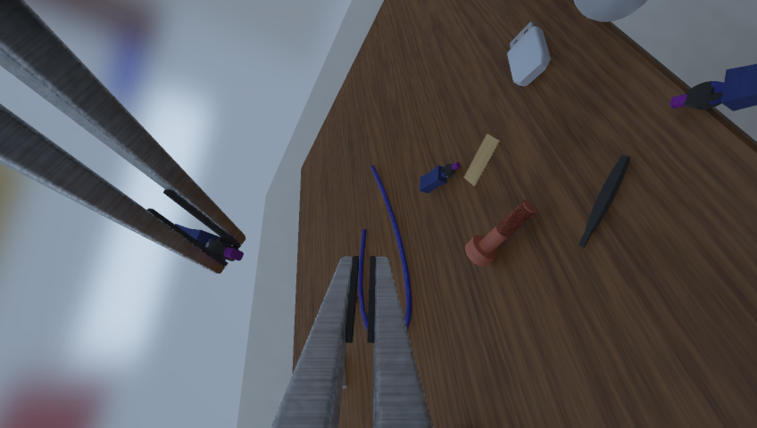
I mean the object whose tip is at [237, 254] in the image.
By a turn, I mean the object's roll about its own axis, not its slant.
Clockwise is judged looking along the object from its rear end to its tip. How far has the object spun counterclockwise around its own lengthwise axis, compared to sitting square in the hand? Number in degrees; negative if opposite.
-16
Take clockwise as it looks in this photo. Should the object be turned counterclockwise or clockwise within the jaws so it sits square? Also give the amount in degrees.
16° clockwise
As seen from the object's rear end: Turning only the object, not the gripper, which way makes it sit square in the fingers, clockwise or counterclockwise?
counterclockwise
